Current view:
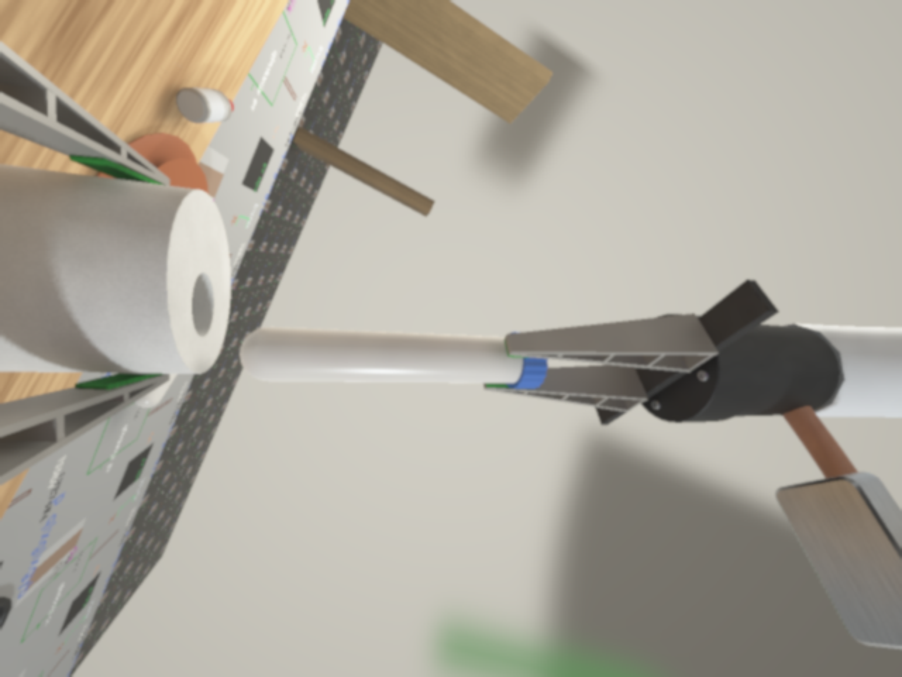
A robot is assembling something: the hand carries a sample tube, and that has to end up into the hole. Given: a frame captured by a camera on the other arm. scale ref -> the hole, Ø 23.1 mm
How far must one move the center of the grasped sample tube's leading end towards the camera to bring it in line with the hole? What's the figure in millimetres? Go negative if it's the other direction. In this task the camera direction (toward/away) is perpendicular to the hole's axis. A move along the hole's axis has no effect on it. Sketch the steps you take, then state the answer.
Tip at [241, 353], hole at [203, 304]
Gap along the axis ≈ 10.1 mm
Pushed straight in, it lands at [212, 352]
Its miss has a component of 10.6 px away from the camera
Scale that way ≈ 0.89 px/mm
Offset = 10.6 / 0.89 = 11.9 mm
Final answer: 11.9
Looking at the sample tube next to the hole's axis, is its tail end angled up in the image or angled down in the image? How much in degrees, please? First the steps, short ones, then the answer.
Tip at [241, 353]
50 mm back along its center line: [369, 356]
If it were straight, that would be at [369, 356]
The difference has a component of 0.0 px down in the image
At about 2.31 px/mm, that's 0.0 / 2.31 = 0.0 mm
Its tail end leans asin(0.0 / 50) = 0° that way
Final answer: 0°
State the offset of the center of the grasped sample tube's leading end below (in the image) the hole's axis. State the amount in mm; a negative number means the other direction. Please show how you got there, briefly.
Tip at [241, 353], hole at [203, 304]
Gap along the axis ≈ 10.1 mm
Pushed straight in, it lands at [212, 352]
Its miss has a component of 47.1 px down in the image
Scale that way ≈ 2.68 px/mm
Offset = 47.1 / 2.68 = 17.6 mm
Final answer: 17.6
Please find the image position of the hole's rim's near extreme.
[191, 302]
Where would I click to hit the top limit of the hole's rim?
[205, 272]
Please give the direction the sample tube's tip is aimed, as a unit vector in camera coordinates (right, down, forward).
[-0.96, -0.04, -0.28]
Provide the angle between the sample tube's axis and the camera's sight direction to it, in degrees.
78°
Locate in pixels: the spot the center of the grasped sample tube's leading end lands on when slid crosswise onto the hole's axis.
[235, 306]
